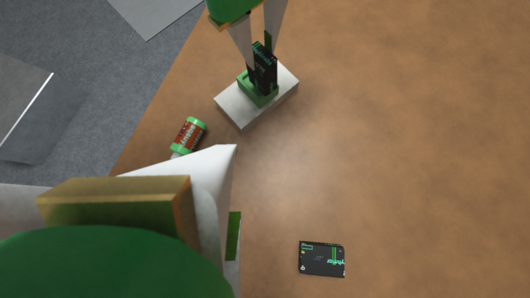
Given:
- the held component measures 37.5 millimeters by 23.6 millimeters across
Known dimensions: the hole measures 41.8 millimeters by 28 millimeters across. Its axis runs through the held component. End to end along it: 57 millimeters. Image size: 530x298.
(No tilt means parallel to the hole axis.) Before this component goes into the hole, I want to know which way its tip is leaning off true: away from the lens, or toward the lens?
Toward the lens
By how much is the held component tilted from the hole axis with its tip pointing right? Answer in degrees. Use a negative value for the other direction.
2
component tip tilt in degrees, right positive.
2
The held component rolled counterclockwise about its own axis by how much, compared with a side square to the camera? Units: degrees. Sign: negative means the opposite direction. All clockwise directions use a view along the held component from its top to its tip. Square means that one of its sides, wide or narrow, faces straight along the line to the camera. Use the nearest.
34
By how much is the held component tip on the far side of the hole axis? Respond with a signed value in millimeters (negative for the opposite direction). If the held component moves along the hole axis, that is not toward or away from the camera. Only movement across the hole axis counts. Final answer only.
-10.2
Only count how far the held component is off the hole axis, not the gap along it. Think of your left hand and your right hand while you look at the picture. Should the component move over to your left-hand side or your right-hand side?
It should move over to the left-hand side.
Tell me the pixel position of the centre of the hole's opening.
(257, 81)
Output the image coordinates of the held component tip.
(263, 84)
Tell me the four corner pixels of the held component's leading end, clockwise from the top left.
(249, 80), (261, 71), (278, 87), (265, 97)
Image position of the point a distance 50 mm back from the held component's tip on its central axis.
(260, 59)
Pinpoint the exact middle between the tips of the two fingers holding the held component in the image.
(260, 60)
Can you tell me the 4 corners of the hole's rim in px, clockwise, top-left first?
(241, 77), (255, 66), (273, 85), (259, 96)
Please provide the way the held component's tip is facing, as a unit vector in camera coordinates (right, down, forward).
[0.06, 0.31, 0.95]
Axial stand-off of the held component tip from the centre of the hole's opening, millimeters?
Unclear from this far: probably 0 to 32 mm. A closer look would settle it.
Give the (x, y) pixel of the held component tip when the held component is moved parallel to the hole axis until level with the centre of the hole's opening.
(263, 87)
